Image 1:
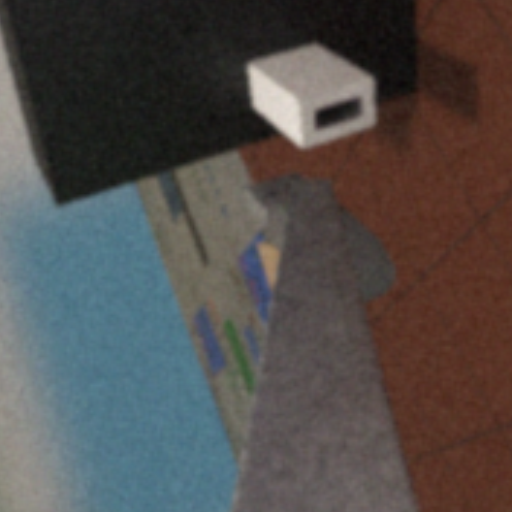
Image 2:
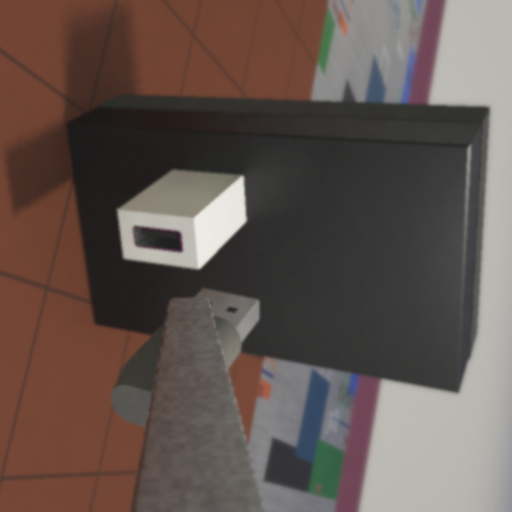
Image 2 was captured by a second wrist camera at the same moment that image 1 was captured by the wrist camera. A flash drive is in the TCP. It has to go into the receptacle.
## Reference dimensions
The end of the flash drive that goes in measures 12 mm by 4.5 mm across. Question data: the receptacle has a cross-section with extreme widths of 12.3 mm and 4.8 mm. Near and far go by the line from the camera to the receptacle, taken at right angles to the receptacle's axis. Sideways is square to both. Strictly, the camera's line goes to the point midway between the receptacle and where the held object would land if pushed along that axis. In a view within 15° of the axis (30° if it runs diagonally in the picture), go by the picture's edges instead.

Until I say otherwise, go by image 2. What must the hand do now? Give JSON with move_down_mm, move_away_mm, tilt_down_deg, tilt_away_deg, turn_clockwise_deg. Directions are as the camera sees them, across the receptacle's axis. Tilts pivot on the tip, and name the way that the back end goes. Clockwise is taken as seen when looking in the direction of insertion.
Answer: {"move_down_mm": -20.8, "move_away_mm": 19.2, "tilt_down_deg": 0, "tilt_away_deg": 0, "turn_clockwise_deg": -3}
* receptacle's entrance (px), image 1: x=338, y=113
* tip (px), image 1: x=271, y=187
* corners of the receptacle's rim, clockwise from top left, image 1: x=315, y=111, x=359, y=97, x=360, y=114, x=316, y=129
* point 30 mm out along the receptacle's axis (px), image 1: x=410, y=164
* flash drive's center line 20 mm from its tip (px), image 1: x=319, y=236
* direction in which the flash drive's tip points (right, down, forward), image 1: [-0.46, -0.33, 0.82]
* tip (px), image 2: x=231, y=303
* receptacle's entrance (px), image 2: x=157, y=238
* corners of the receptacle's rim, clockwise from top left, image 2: x=134, y=226, x=180, y=232, x=181, y=251, x=136, y=245
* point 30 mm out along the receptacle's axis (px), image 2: x=88, y=297
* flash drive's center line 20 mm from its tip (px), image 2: x=186, y=356
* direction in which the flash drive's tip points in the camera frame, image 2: [0.45, -0.37, 0.81]
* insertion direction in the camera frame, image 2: [0.45, -0.37, 0.81]
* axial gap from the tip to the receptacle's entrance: 22.1 mm
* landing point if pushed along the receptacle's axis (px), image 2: x=271, y=256
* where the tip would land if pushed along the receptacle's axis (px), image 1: x=229, y=145
